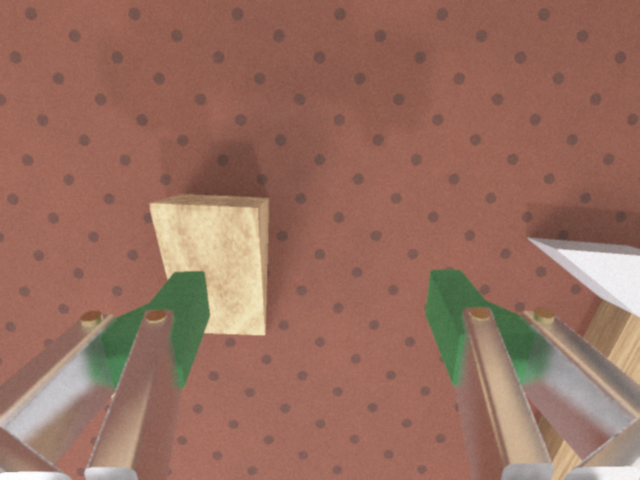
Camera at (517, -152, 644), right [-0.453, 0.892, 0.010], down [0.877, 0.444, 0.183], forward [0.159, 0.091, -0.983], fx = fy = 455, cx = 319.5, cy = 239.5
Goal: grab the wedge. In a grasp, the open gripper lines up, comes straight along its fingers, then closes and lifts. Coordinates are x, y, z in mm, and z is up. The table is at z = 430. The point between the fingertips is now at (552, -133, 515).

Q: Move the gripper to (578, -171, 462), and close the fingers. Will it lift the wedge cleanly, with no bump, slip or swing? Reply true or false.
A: false

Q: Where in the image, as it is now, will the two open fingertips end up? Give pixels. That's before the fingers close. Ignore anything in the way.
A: (128, 270) and (286, 269)

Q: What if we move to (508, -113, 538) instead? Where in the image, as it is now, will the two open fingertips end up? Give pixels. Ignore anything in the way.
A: (342, 199) and (617, 198)

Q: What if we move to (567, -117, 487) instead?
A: (249, 324) and (427, 323)

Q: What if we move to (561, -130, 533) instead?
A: (190, 348) and (438, 346)

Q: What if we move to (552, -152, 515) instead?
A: (148, 266) and (370, 265)
